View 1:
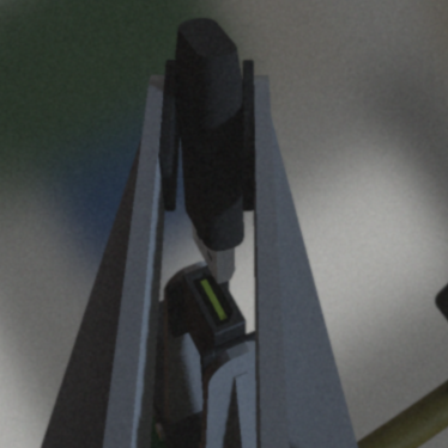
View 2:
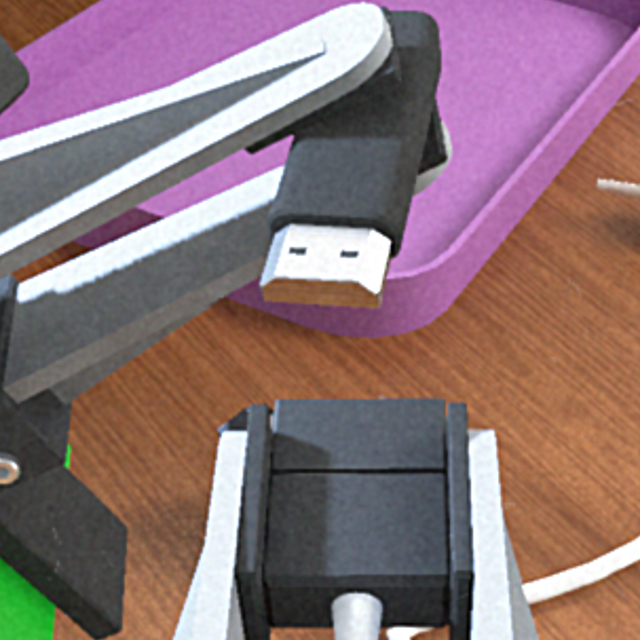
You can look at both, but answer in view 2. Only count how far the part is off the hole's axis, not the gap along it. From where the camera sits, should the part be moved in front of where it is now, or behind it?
in front
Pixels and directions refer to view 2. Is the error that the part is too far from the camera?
Yes
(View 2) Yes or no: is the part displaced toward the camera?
No
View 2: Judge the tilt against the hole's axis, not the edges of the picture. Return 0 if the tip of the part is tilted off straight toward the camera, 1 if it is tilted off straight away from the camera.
1
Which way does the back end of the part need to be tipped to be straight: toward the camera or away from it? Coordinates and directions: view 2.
The back end needs to be tipped away from the camera.
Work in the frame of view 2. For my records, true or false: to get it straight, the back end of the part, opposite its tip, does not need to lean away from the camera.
False
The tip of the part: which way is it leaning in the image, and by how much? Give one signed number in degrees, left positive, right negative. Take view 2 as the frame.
9°
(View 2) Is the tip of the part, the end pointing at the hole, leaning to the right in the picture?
No
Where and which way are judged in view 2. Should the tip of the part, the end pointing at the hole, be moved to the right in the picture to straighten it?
Yes
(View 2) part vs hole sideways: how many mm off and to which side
5.2 mm, left
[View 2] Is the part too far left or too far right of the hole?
left
